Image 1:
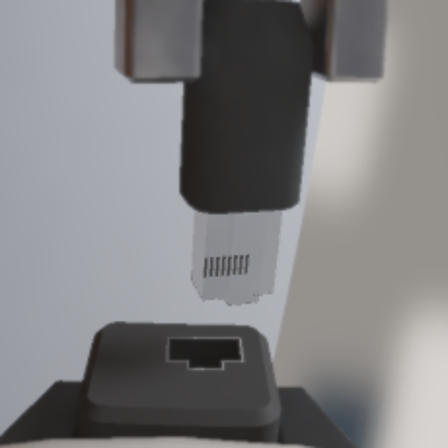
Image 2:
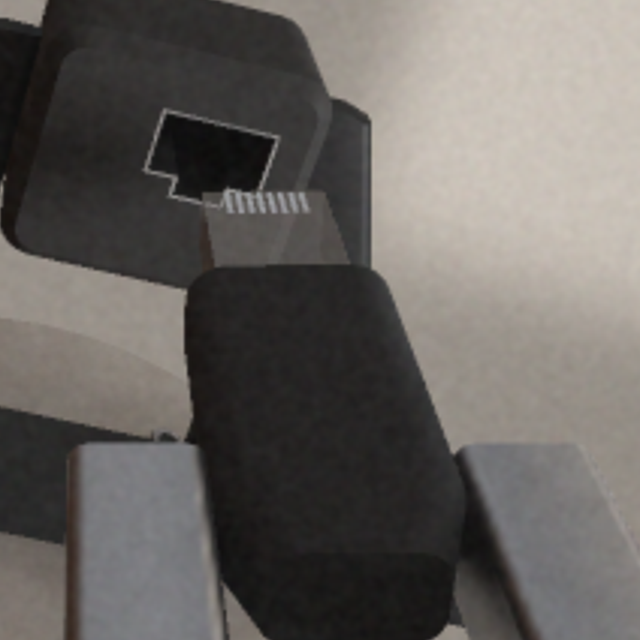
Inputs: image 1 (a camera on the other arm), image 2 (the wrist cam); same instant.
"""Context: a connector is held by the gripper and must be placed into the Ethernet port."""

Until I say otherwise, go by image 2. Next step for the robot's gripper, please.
Roll the connector 15 deg clockwise, as seen from its rear end. Move the connector 3.4 mm left and 1.6 mm toward the camera. Then slide it straight in.
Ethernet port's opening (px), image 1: (204, 349)
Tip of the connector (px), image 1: (231, 287)
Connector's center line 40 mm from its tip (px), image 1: (250, 29)
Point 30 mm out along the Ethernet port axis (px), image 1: (212, 176)
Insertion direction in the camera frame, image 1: [-0.02, 0.95, 0.32]
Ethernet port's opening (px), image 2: (211, 154)
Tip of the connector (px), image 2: (261, 219)
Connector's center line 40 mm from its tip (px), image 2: (341, 547)
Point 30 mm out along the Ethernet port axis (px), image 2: (244, 328)
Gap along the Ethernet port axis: 11.6 mm
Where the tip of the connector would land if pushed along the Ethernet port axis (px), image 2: (247, 161)
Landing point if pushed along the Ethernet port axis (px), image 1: (227, 349)
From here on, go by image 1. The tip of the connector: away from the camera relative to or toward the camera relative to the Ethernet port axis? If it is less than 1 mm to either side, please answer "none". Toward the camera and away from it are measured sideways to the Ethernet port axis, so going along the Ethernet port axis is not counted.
none
